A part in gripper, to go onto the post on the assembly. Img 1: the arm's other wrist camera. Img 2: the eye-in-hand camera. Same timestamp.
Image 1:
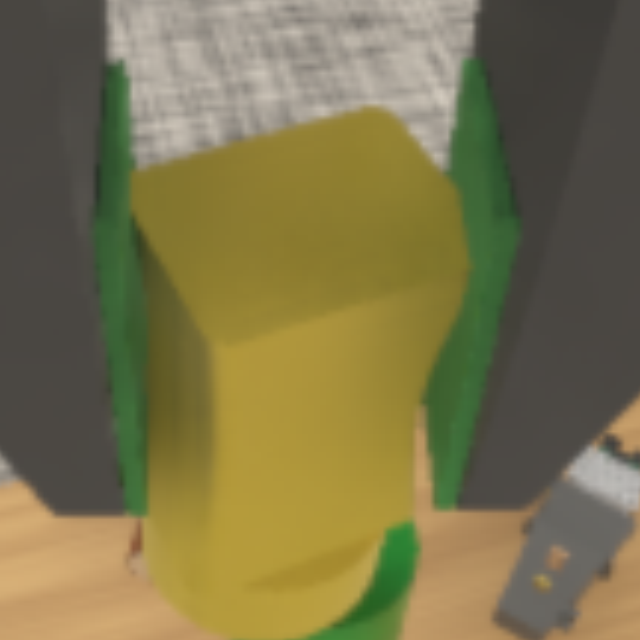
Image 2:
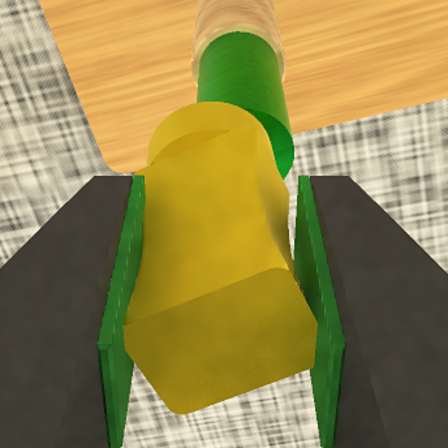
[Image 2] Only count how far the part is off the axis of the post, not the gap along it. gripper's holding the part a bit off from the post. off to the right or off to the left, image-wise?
to the left
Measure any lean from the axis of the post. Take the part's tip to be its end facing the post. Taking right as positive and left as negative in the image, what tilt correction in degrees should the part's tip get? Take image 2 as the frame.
3.6°
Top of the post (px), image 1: (323, 542)
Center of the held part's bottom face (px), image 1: (259, 539)
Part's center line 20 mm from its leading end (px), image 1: (276, 423)
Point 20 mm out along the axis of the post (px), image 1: (335, 428)
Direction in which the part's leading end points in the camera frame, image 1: [-0.06, 0.59, 0.81]
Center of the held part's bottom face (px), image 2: (209, 156)
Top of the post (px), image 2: (243, 154)
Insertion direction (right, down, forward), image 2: [0.00, -0.45, 0.89]
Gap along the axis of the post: 0.9 mm
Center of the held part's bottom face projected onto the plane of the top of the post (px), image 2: (209, 153)
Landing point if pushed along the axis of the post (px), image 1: (259, 543)
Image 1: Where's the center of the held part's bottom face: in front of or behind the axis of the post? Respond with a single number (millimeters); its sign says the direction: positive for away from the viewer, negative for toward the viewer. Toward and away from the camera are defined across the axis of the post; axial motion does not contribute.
-0.6
